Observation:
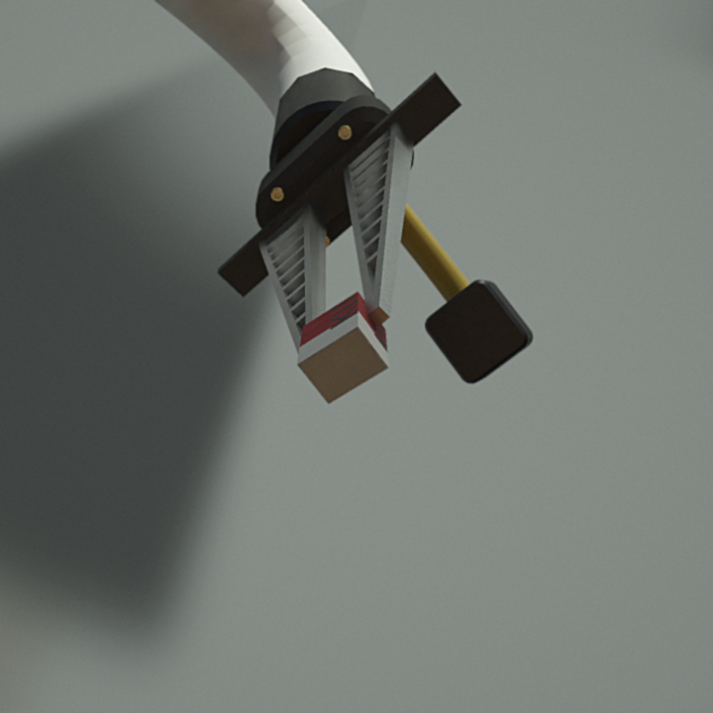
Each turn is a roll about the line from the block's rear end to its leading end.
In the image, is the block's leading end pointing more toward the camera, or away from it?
toward

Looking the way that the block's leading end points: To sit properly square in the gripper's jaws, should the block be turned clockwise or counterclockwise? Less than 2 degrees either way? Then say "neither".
clockwise

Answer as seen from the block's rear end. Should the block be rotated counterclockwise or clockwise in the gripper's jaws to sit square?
clockwise

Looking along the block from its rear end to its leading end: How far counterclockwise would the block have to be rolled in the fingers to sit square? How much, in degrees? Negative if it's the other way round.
-7

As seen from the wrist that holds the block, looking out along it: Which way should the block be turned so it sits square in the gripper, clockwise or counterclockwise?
clockwise
